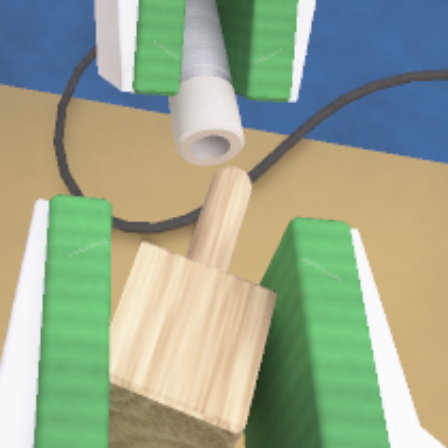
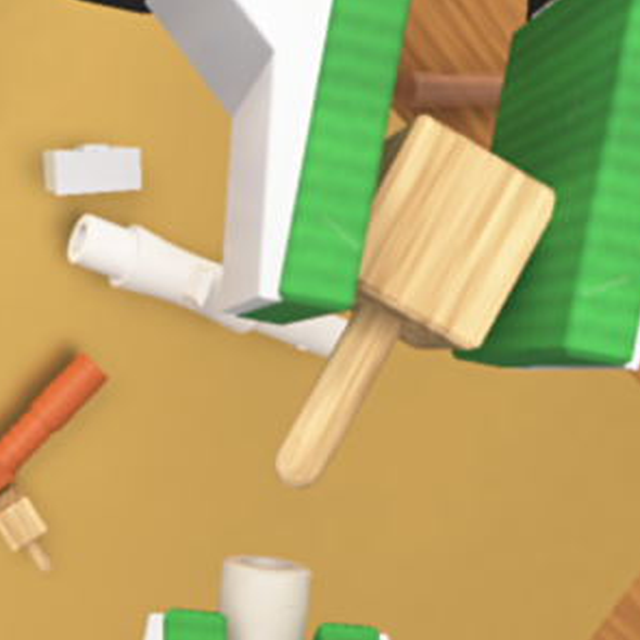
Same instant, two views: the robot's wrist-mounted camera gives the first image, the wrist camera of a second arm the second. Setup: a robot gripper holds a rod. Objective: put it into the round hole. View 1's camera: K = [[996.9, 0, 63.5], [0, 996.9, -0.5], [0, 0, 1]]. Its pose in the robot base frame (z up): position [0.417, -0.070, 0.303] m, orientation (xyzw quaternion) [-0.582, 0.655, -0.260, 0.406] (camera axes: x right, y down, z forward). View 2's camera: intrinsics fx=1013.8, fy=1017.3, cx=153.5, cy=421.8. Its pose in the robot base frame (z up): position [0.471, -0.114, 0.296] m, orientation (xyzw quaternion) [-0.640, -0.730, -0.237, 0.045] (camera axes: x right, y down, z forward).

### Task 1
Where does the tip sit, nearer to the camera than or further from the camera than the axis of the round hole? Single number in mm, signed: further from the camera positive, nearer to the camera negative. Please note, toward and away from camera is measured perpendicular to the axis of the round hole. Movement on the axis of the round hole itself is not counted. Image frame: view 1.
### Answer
-5.7
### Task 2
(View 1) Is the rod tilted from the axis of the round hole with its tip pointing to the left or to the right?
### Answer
Right
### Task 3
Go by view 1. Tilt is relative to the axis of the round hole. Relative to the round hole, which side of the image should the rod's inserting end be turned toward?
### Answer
Left
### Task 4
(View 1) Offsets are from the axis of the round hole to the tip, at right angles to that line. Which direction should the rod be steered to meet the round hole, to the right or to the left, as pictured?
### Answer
It should be steered to the left.
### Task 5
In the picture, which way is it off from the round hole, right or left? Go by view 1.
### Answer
right
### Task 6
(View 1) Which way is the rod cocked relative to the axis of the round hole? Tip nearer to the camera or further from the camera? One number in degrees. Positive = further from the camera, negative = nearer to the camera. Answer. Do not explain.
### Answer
+8.8
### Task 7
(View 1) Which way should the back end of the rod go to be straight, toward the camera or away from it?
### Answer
Away from the camera, by 8.8°.
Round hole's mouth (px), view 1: [210, 147]
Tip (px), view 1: [235, 171]
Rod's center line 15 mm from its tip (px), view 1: [198, 290]
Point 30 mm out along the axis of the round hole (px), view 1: [257, 410]
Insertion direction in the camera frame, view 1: [-0.04, -0.71, 0.70]
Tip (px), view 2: [287, 485]
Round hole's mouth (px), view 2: [267, 563]
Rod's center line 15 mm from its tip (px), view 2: [375, 325]
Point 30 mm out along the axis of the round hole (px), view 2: [300, 223]
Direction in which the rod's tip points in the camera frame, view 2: [-0.48, 0.88, 0.02]
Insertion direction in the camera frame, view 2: [-0.09, 0.99, 0.04]
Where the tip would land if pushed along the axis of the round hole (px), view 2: [278, 576]
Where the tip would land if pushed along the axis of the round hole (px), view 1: [224, 114]
